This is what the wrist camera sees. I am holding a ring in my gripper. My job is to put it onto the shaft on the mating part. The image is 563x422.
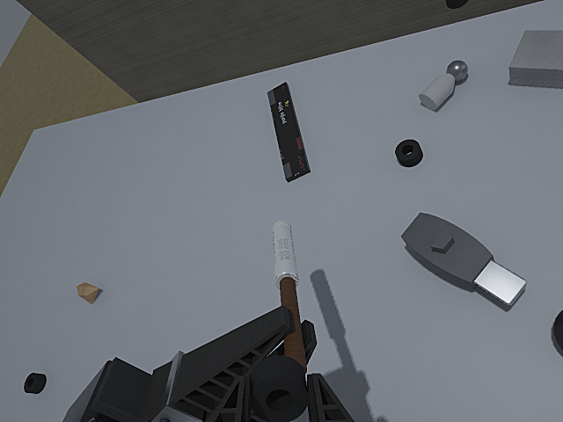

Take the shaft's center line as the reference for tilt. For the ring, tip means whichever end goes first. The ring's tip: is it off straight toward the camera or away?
Away, by 7°.
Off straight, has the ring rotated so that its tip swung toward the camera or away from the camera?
Away from the camera
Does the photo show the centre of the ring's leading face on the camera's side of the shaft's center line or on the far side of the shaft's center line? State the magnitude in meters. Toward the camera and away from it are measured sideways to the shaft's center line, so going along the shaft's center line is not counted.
Camera's side, 0.0007 m
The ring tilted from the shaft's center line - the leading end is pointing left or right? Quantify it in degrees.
Left, 1°
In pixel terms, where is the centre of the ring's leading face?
(278, 377)
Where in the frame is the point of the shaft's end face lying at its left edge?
(288, 372)
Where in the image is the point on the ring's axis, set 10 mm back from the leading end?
(279, 398)
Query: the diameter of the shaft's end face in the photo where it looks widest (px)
17 px
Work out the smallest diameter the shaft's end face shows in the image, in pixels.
12 px
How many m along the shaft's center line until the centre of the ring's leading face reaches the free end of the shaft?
0.0025 m
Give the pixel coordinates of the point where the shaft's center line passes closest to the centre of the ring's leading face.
(297, 377)
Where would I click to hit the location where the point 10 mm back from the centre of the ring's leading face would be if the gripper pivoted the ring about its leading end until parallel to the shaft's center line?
(279, 401)
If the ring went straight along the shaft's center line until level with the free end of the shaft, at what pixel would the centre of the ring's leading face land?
(277, 372)
